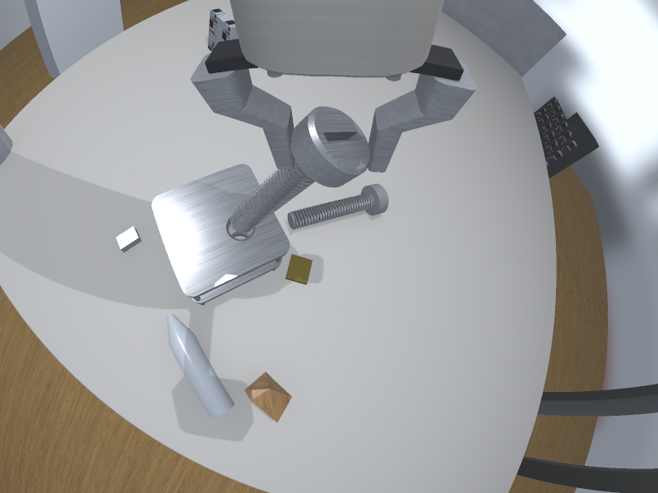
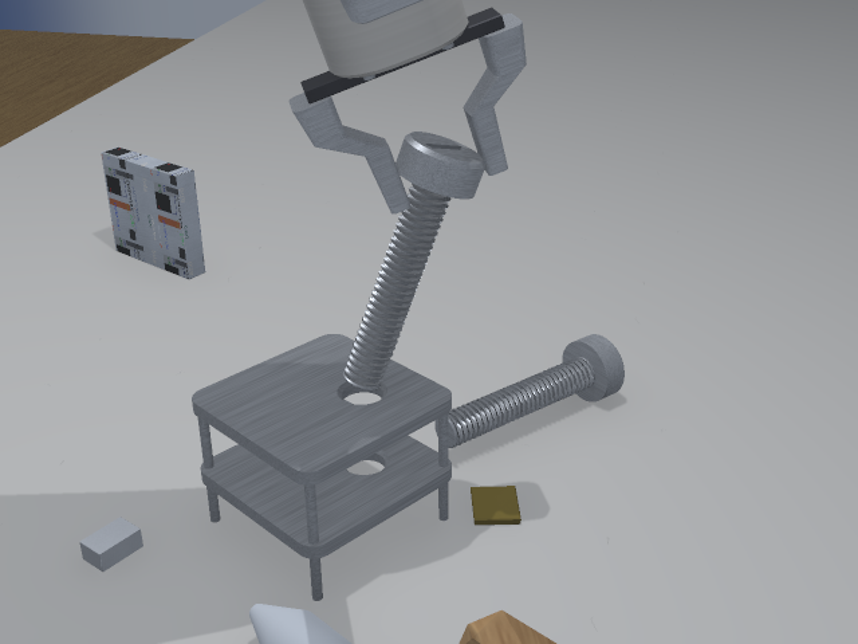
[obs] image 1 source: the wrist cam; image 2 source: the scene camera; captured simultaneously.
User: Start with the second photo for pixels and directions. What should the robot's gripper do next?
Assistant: Tilt the grasped bolt's top 20° to the left and 3° nearer to the camera, pivoting on its tip. Move the grasped bolt 2.1 mm nearer to the camera. Then slide it straight in.
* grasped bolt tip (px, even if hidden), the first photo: [241, 222]
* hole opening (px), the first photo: [240, 226]
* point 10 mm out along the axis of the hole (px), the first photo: [241, 221]
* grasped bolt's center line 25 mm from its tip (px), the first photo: [254, 210]
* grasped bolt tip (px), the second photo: [361, 380]
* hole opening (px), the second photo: [362, 391]
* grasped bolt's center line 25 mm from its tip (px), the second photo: [377, 335]
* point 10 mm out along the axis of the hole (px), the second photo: [361, 373]
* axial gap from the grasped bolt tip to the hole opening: 4.6 mm
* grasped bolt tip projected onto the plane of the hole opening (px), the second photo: [361, 388]
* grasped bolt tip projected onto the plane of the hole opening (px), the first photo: [241, 224]
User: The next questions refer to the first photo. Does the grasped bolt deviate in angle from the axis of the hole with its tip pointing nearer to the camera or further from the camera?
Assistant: further
